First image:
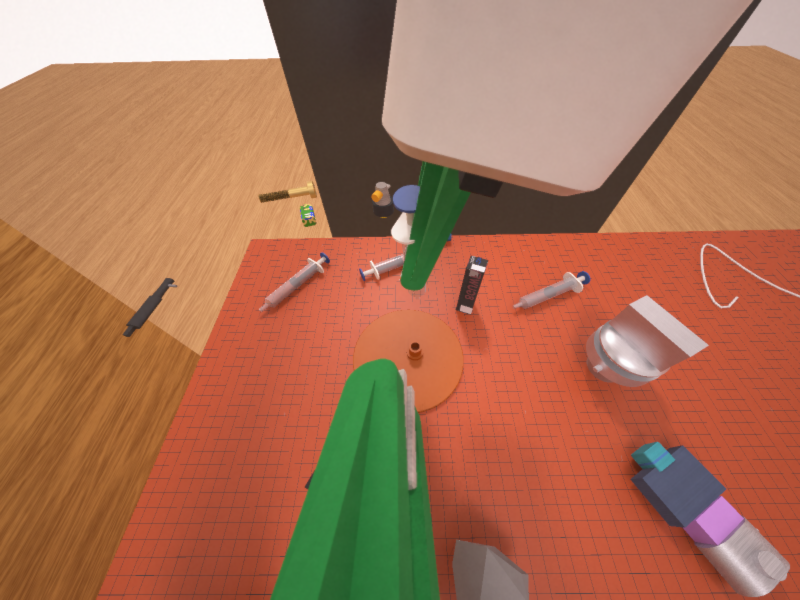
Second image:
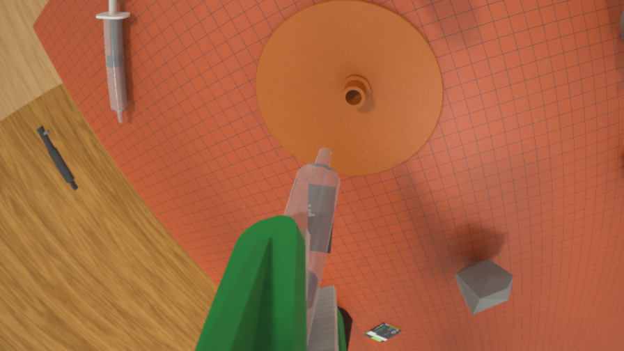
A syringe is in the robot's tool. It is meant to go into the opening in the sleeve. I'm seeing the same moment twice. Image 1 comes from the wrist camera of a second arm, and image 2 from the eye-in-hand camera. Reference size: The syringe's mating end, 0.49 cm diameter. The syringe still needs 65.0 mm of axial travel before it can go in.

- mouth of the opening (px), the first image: (415, 346)
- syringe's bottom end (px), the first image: (417, 297)
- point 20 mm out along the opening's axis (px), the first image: (415, 335)
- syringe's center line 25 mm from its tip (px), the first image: (416, 279)
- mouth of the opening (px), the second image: (353, 97)
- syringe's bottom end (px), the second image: (325, 152)
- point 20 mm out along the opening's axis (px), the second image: (349, 114)
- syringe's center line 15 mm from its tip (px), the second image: (316, 186)
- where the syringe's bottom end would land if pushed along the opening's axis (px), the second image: (348, 83)
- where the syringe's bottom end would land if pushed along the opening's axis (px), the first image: (415, 339)
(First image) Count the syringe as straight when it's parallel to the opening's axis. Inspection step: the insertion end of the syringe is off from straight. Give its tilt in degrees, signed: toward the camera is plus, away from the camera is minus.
-8°
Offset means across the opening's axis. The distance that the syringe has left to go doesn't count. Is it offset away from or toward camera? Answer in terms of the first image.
Away
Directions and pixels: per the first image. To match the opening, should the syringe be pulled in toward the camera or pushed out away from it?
Pulled in
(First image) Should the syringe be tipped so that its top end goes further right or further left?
right
